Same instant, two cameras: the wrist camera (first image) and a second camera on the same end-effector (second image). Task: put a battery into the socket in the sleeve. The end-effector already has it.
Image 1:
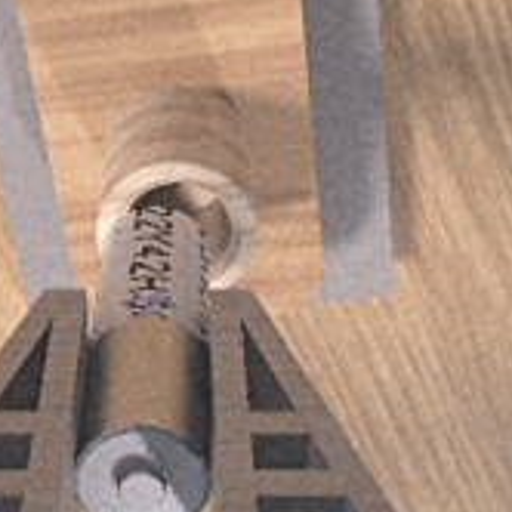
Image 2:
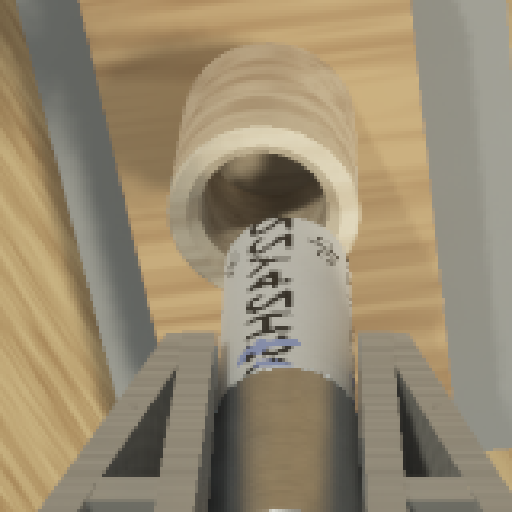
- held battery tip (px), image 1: [155, 252]
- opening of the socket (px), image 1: [177, 235]
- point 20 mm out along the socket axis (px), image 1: [177, 313]
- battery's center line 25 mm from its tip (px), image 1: [149, 352]
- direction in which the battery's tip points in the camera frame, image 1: [0.02, -0.51, 0.86]
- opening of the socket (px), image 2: [263, 216]
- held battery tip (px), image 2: [287, 269]
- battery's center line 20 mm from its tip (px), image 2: [286, 372]
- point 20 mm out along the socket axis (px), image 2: [257, 304]
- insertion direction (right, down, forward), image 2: [0.00, -0.54, 0.84]
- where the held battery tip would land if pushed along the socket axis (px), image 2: [288, 234]
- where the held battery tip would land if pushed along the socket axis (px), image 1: [156, 221]
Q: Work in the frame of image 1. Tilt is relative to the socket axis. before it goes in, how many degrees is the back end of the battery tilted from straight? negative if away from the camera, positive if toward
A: +3°
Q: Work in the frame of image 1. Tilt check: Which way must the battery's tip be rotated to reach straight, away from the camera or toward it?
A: The tip must be rotated 3° toward the camera.
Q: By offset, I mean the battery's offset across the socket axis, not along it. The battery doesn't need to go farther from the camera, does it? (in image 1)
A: Yes, it does.
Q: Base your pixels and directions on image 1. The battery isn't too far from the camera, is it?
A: No, it isn't.
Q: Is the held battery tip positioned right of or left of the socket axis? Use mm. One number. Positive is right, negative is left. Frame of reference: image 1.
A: -3.0
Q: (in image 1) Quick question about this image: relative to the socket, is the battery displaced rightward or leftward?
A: It's displaced leftward.
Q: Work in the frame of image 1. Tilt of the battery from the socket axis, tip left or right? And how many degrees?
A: 1° right
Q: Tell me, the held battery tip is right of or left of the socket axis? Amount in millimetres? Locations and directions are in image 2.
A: 3.1 mm right
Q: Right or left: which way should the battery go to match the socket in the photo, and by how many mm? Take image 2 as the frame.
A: Left, 3.1 mm
